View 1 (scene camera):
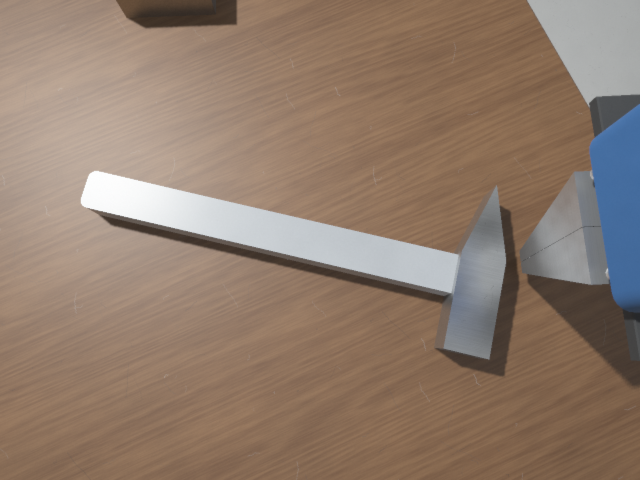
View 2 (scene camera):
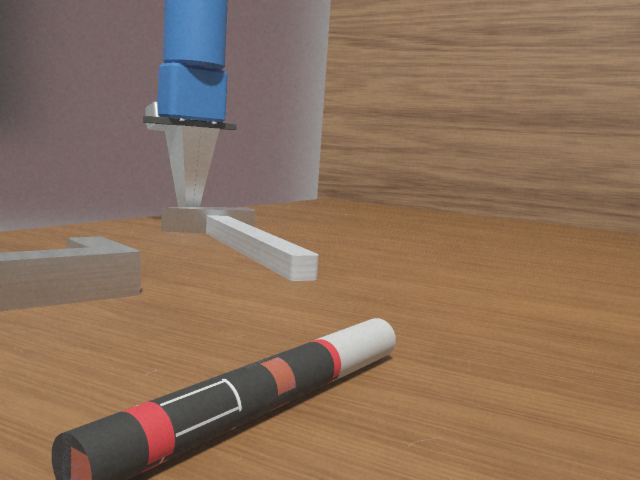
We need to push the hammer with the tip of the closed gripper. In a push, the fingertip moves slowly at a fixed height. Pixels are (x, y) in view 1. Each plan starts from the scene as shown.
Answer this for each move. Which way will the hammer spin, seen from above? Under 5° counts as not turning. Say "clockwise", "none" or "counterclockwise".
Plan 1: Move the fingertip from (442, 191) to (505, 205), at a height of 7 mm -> clockwise
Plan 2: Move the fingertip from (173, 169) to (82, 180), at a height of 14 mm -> none
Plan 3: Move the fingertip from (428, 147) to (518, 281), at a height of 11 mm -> clockwise
